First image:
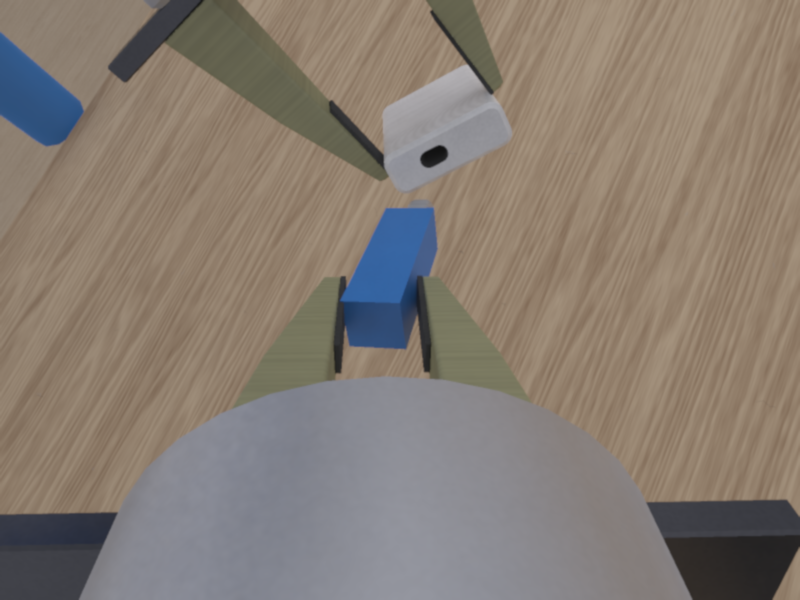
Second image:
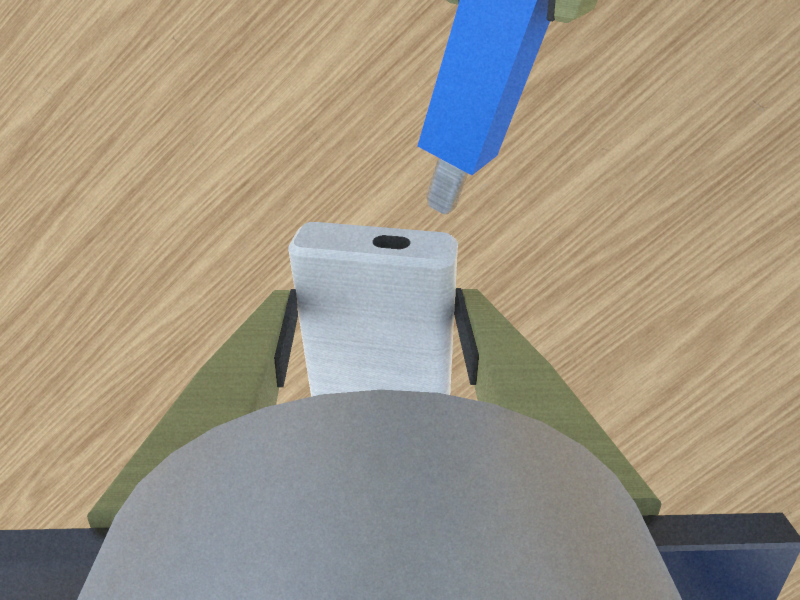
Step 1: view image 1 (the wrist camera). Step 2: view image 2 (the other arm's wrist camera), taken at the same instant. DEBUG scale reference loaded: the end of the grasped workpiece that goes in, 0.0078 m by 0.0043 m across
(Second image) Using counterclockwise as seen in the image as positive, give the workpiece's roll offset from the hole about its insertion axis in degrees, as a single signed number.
-21.4
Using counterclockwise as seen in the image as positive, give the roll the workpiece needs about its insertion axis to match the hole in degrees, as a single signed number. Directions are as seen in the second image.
21.4
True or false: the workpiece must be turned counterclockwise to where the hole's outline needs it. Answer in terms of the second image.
True
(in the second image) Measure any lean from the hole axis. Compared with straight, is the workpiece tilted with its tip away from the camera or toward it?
It's tilted with its tip away from the camera.
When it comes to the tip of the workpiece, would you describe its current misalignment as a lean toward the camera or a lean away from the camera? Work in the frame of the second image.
Away
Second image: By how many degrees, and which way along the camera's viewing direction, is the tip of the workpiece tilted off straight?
3.7° away from the camera
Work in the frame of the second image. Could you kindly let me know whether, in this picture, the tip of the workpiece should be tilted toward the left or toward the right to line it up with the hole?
The tip should be tilted toward the right.
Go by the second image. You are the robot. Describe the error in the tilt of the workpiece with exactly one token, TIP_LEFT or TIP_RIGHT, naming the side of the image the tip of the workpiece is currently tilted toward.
TIP_LEFT
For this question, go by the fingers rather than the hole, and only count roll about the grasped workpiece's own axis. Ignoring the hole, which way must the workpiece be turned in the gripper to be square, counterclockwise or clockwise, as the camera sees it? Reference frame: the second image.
It must be turned clockwise in the gripper.
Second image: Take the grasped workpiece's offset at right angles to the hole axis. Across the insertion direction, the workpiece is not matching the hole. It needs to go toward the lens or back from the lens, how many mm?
Toward the lens, 8.7 mm.
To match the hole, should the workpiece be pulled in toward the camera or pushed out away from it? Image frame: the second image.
Pulled in
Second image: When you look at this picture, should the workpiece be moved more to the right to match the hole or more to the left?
left
